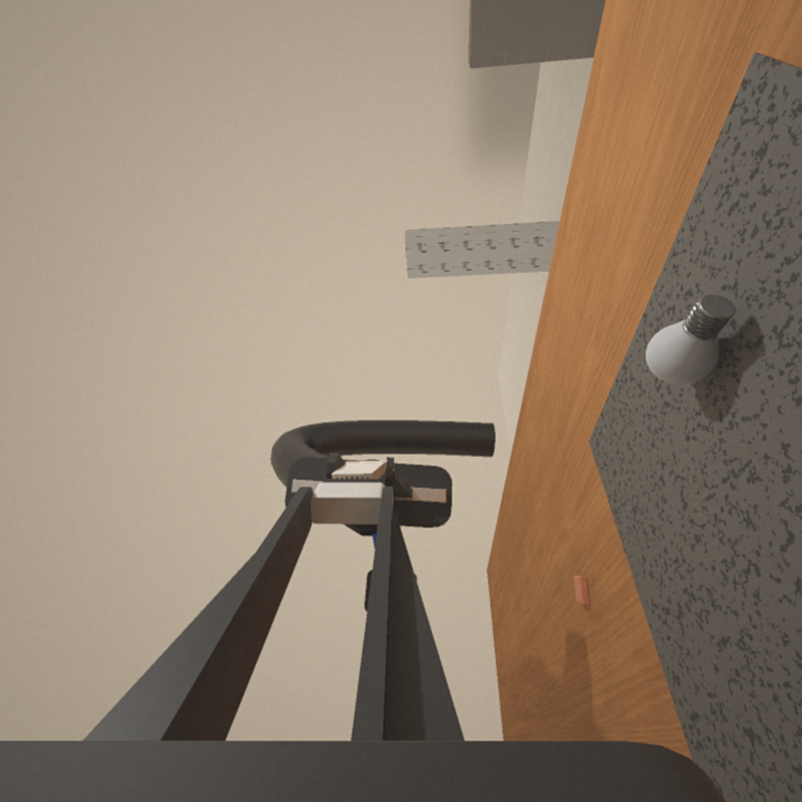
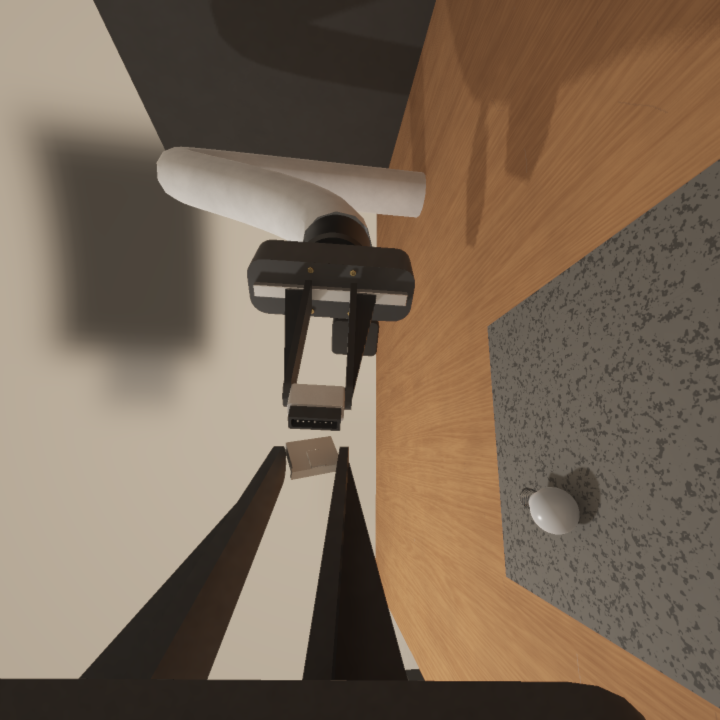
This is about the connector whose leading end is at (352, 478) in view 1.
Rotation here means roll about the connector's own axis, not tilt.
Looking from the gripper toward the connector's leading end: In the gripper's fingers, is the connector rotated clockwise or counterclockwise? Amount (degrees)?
clockwise, 13.9 degrees
